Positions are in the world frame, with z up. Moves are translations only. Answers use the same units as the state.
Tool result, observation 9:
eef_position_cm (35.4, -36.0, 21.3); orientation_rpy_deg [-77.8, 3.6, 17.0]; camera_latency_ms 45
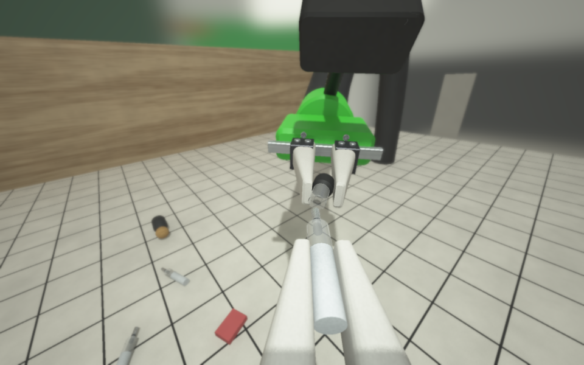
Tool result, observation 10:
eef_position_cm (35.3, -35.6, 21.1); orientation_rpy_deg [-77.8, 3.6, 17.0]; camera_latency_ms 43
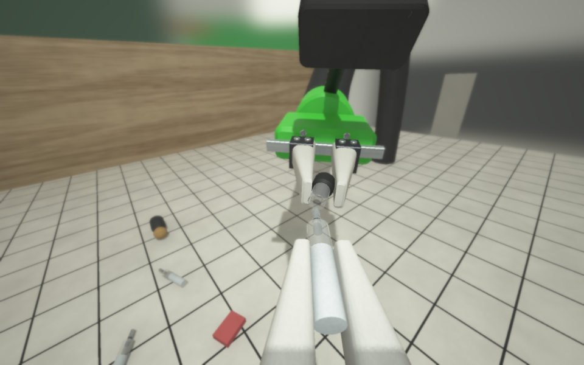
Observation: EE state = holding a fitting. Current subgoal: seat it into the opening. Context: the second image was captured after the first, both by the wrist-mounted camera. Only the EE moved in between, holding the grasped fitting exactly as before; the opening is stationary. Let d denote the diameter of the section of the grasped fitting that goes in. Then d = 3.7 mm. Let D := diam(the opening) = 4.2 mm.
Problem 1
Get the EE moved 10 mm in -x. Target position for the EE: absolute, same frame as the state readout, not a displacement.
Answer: (34.3, -35.6, 21.1)
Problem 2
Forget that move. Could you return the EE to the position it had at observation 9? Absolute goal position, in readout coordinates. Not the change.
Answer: (35.4, -36.0, 21.3)
